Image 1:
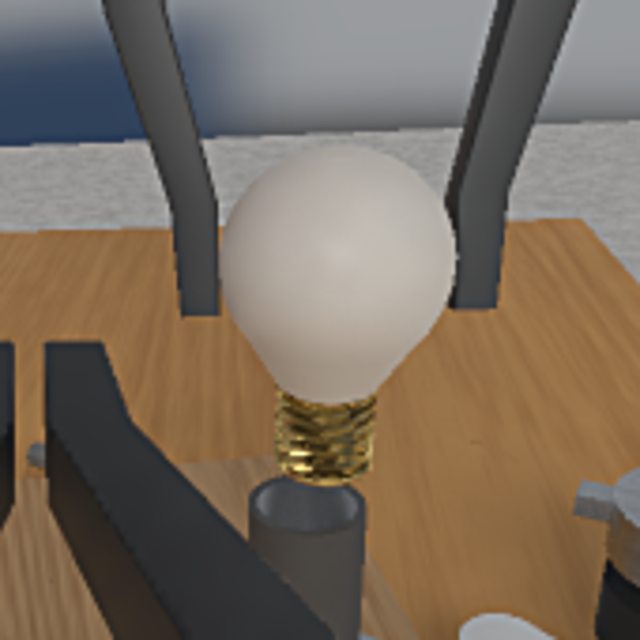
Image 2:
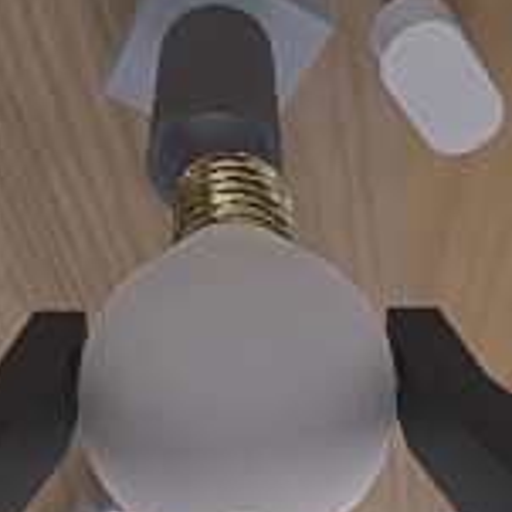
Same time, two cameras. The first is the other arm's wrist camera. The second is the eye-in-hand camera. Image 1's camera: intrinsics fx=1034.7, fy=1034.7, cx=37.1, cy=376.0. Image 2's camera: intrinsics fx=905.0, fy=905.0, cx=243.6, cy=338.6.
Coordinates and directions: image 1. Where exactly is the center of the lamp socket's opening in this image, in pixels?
(306, 503)

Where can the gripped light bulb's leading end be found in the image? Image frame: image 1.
(322, 461)

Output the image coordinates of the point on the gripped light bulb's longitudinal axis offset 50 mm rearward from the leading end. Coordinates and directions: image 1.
(331, 294)

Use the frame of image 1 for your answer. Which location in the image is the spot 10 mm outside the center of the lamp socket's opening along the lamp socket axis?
(307, 472)

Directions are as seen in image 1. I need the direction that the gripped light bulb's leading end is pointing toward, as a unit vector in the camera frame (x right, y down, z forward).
[0.08, 0.87, 0.48]

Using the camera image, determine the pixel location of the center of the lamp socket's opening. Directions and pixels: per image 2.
(214, 165)

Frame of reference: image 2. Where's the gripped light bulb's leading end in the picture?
(231, 198)

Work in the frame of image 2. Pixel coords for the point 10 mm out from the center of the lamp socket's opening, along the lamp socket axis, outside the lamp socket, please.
(214, 187)

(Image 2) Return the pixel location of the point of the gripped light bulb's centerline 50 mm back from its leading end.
(236, 358)

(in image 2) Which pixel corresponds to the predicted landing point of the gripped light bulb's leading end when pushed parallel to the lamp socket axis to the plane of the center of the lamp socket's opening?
(230, 167)

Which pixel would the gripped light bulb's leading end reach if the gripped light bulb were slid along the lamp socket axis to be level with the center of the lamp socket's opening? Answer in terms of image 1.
(320, 504)

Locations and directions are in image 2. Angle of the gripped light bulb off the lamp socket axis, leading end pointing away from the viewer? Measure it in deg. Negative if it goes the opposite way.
-4

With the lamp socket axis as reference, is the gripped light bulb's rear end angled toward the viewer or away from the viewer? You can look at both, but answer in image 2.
Away

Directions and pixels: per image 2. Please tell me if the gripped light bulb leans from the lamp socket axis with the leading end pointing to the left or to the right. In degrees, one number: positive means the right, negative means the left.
-1
